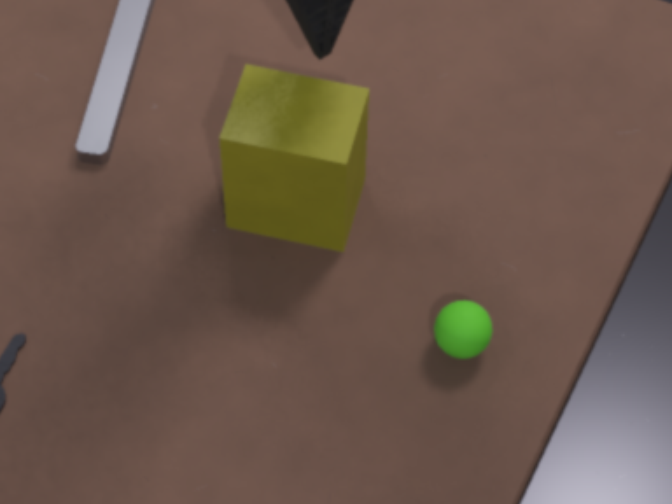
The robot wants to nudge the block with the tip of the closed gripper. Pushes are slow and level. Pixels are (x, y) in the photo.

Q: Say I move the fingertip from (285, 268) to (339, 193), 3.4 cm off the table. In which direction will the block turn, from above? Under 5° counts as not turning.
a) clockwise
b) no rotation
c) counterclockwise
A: c
